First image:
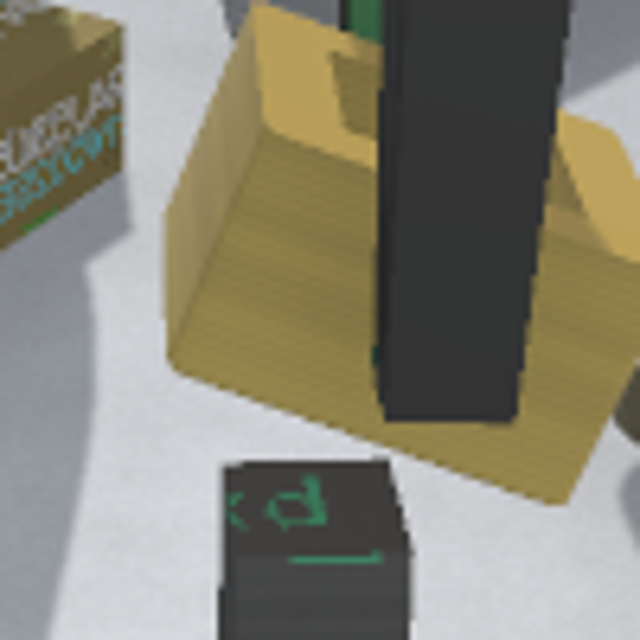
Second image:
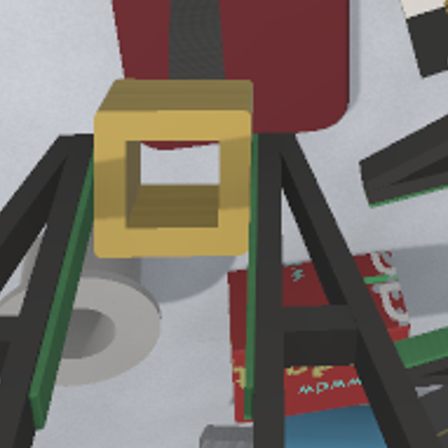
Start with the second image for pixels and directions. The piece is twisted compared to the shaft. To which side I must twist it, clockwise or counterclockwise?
Counterclockwise
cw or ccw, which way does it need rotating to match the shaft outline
ccw
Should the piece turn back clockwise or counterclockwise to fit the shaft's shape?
counterclockwise
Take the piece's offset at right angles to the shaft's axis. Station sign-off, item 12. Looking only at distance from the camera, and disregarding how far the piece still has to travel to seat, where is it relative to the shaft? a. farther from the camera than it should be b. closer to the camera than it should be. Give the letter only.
b
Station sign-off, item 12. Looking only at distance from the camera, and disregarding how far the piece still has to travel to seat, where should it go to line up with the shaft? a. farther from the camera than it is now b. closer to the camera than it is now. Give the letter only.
a
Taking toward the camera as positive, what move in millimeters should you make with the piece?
-1.5 mm
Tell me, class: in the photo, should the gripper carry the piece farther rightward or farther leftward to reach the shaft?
It should carry it farther rightward.
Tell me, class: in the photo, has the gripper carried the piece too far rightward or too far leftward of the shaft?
It has carried it too far leftward.
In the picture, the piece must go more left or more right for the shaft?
More right
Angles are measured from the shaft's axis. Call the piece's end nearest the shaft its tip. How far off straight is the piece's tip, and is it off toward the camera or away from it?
21.0°, away from the camera
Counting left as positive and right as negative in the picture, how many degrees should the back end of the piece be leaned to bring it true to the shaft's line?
-5.8°
